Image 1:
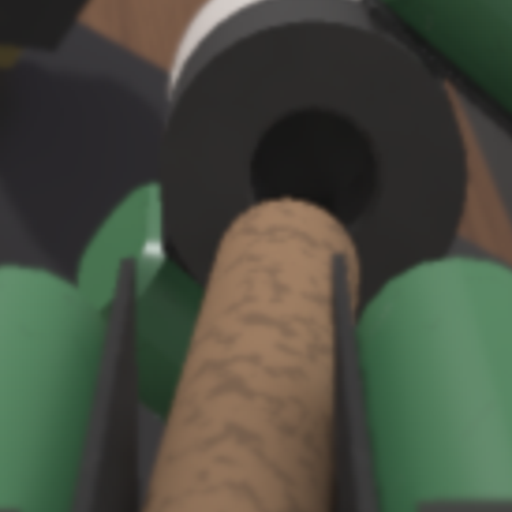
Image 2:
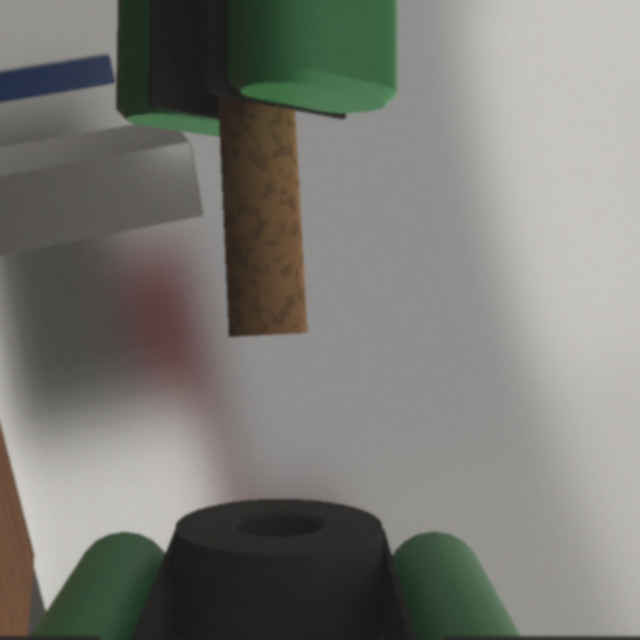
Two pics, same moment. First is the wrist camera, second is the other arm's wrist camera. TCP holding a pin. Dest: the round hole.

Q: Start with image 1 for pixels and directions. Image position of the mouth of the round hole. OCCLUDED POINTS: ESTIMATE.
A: (313, 176)

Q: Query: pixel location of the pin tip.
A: (287, 272)

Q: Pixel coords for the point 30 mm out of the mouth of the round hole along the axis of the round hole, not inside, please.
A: (325, 316)

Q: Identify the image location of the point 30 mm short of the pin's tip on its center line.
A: (249, 466)

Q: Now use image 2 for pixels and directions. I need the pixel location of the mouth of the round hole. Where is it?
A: (278, 523)

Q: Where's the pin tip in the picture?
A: (268, 335)

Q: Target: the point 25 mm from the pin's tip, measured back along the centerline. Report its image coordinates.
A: (258, 140)

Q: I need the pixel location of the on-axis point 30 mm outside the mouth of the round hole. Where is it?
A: (279, 276)

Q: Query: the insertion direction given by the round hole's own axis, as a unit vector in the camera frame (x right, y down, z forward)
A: [0.00, 1.00, -0.06]

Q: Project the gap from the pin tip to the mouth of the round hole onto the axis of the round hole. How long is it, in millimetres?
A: 23 mm

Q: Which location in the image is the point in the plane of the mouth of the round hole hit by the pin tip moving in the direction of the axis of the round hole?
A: (267, 518)

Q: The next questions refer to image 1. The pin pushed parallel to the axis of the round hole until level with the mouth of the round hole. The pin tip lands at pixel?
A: (282, 172)

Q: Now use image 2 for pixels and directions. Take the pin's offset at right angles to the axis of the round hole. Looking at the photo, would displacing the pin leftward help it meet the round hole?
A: No

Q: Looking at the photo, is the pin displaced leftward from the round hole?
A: Yes

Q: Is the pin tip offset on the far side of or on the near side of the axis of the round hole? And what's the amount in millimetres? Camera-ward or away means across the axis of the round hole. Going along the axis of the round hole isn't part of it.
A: far side, 2 mm

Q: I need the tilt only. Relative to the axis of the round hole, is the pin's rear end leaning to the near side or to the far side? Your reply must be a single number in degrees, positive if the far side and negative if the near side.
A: 4

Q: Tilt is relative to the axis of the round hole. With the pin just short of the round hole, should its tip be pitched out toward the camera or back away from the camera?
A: Back away from the camera

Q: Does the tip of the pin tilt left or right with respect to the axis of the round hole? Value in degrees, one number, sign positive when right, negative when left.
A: 3

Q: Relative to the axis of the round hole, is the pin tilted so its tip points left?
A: no
